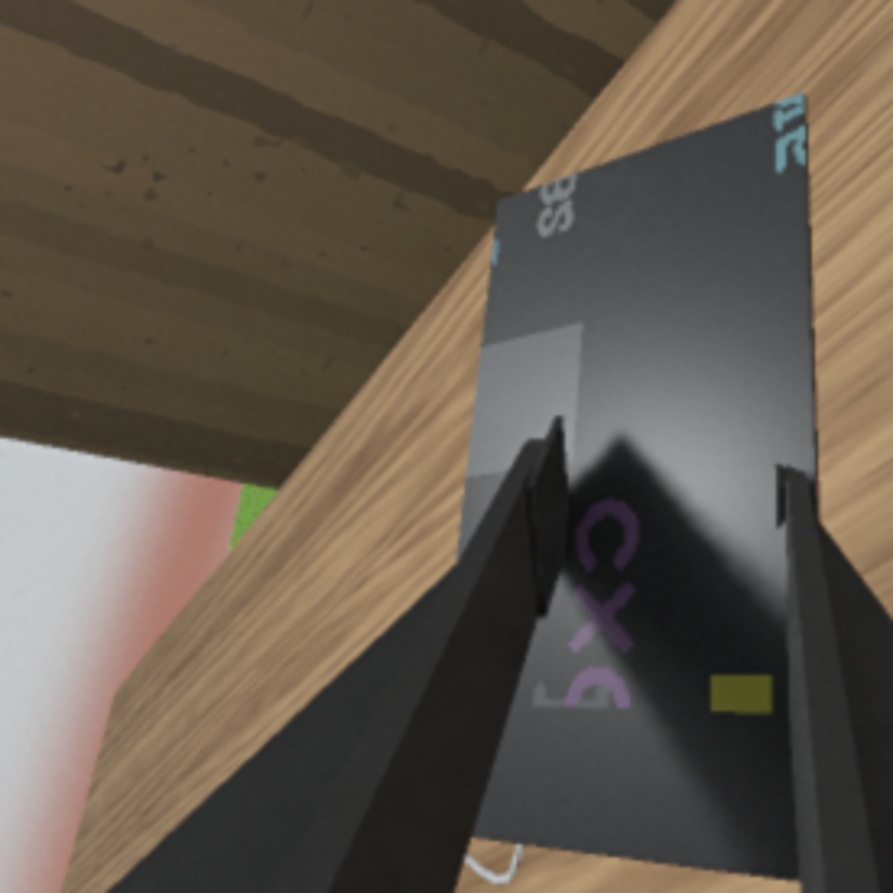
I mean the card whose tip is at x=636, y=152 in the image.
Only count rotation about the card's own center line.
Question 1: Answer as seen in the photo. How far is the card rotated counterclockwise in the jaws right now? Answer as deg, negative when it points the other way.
32
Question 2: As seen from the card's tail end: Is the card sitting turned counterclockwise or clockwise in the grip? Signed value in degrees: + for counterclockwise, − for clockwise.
32
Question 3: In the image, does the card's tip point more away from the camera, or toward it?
away
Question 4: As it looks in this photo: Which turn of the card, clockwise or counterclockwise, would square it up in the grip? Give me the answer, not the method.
clockwise
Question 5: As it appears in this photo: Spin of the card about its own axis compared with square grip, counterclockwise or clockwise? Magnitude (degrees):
counterclockwise, 32°
